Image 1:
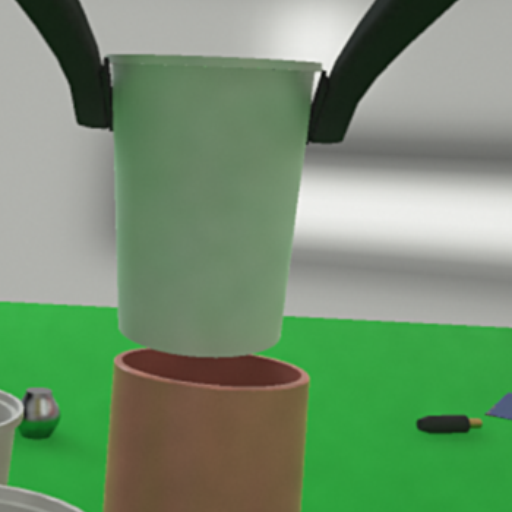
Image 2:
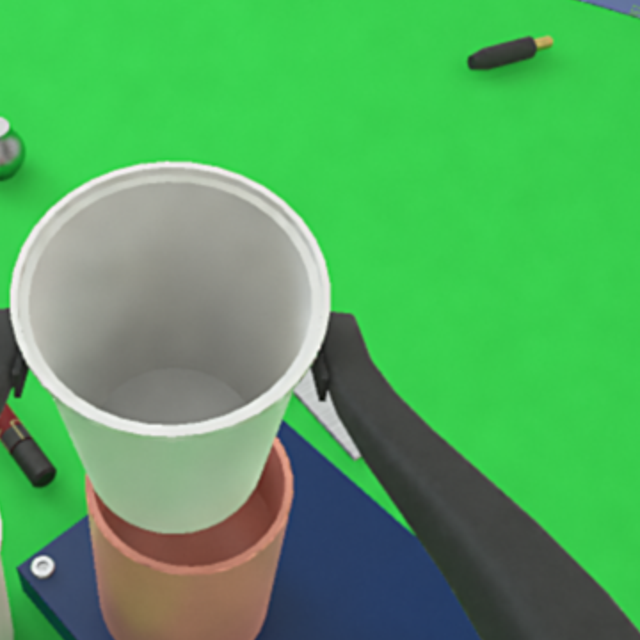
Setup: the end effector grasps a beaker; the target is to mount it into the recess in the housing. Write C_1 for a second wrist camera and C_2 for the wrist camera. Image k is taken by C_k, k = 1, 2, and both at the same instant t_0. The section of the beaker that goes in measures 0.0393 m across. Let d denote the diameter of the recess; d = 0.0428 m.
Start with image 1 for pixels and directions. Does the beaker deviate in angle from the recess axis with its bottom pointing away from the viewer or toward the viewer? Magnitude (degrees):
10° away
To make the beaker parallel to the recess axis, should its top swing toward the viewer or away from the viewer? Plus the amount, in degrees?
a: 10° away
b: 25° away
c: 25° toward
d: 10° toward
a
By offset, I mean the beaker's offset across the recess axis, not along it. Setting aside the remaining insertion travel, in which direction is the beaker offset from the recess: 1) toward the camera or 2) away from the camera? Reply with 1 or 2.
2
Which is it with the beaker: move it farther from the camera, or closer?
Move it closer to the camera, 3.1 mm.
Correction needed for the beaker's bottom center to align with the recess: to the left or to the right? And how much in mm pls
3.5 mm right
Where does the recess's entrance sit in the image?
(210, 365)
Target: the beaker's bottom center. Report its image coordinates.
(198, 327)
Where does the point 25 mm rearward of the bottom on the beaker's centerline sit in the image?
(203, 227)
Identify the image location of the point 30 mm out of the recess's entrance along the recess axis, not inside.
(219, 239)
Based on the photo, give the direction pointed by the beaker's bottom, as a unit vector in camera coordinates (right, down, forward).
[-0.04, 0.99, 0.14]
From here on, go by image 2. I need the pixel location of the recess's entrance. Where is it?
(188, 478)
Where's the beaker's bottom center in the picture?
(174, 446)
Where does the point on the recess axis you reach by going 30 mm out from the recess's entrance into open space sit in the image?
(192, 401)
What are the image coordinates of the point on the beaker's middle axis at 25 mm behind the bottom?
(172, 397)
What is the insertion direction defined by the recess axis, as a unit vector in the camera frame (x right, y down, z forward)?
[0.01, 0.59, 0.81]
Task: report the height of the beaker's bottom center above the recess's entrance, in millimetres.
8.1
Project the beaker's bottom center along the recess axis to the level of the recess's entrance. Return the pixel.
(173, 465)
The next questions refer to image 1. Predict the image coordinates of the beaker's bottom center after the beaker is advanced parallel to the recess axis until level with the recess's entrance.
(196, 361)
